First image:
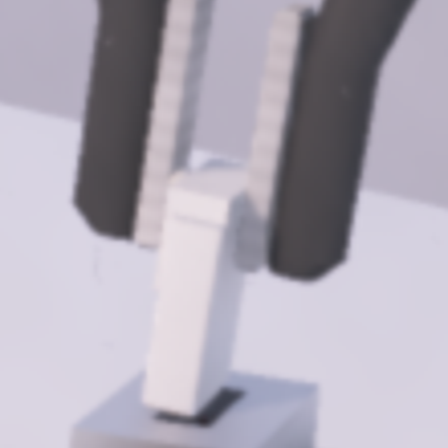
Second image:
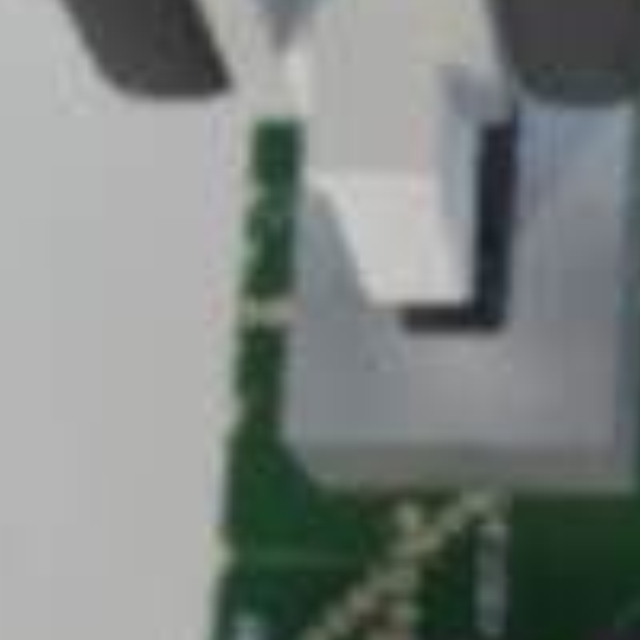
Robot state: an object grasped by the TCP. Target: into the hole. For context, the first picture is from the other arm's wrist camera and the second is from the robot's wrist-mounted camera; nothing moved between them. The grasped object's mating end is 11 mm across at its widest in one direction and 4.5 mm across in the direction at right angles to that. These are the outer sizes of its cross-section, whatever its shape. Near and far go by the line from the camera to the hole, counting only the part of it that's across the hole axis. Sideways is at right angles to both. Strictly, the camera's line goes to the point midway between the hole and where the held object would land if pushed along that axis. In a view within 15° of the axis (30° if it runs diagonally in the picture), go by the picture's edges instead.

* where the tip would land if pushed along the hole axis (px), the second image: (425, 189)
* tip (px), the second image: (424, 186)
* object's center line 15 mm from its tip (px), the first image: (213, 221)

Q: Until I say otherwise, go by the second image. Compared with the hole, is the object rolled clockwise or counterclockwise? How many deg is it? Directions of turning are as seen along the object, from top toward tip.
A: counterclockwise, 1 deg
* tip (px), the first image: (185, 393)
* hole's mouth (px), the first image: (200, 404)
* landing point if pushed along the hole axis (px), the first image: (185, 398)
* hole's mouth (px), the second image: (460, 213)

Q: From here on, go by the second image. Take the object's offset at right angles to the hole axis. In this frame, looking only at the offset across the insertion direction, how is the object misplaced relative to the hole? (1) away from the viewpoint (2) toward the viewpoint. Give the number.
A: 1

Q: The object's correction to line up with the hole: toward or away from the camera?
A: Toward

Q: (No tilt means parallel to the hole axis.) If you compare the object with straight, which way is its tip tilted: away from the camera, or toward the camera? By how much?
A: Away from the camera, 3 degrees

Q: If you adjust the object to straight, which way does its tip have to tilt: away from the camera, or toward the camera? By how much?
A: Toward the camera, 3 degrees
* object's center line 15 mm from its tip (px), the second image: (387, 58)
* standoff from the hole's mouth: 0.4 mm
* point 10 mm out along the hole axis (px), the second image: (418, 131)

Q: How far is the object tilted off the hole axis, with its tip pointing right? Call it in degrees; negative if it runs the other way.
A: -4

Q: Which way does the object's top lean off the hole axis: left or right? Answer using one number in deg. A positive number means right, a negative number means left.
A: 4
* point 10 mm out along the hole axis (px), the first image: (208, 287)
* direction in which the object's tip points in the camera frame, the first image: [-0.16, 0.94, 0.30]
